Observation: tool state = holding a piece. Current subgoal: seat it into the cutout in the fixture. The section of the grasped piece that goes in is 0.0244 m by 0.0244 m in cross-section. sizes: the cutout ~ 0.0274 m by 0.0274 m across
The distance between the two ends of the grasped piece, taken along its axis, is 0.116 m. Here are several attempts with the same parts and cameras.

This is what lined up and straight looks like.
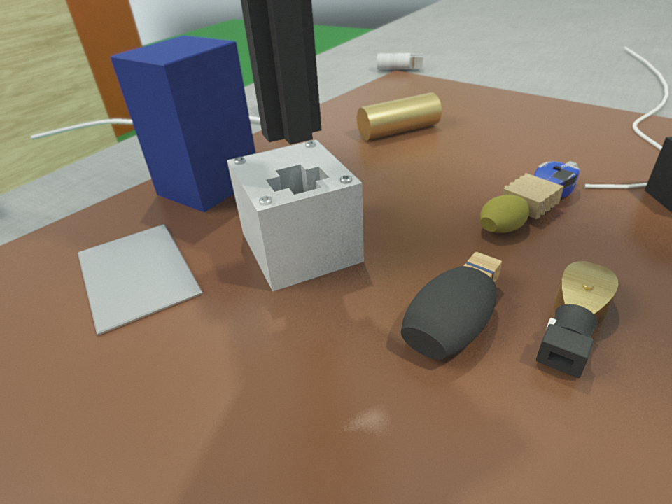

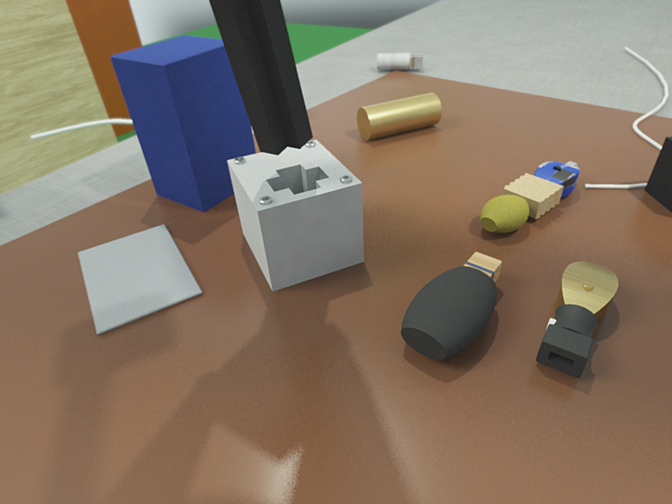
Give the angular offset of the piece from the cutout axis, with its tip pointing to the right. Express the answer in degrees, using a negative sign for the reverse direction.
7.8

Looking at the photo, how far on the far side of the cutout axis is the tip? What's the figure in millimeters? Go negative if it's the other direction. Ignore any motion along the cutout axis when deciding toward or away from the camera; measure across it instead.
4

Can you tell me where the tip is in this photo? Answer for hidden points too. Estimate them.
(285, 139)

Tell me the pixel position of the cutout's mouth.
(297, 178)

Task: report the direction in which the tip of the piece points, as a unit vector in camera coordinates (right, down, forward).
[0.18, 0.71, 0.68]

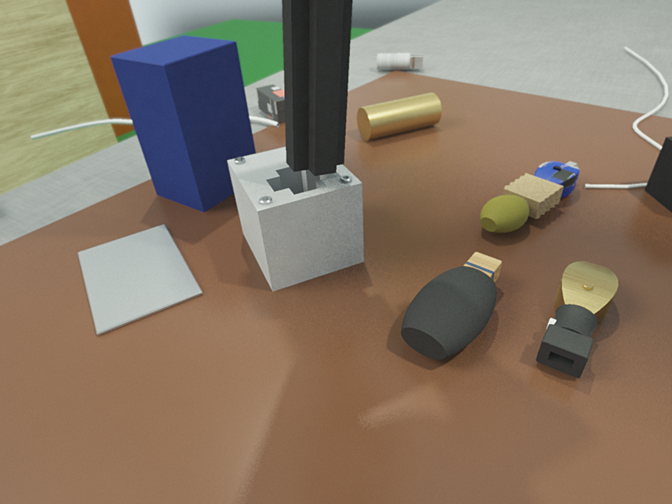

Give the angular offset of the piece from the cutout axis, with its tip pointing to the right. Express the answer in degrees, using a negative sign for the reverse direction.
-5.6

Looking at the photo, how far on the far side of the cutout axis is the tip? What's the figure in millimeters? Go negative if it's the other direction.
-3

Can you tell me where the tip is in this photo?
(315, 163)

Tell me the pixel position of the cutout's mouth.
(297, 178)

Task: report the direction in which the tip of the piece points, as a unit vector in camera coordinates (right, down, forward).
[-0.04, 0.82, 0.57]

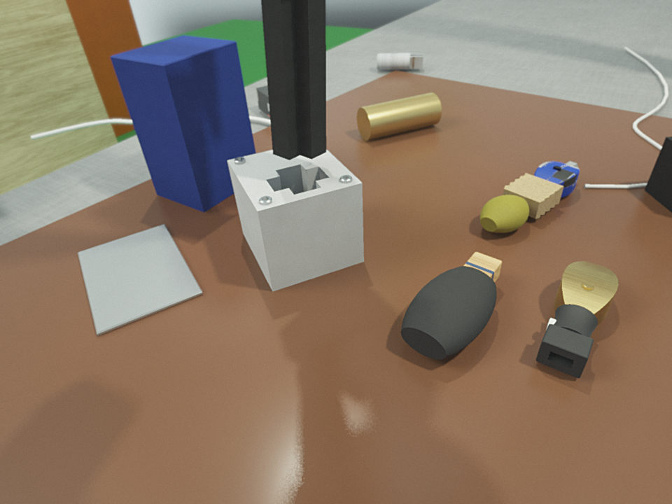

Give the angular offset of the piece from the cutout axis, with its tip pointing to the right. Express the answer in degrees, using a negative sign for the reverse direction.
-3.9

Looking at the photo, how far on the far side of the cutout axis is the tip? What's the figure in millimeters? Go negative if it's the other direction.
6

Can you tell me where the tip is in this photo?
(299, 149)

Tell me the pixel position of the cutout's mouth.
(297, 178)

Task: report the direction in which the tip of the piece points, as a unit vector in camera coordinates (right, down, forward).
[-0.01, 0.81, 0.58]
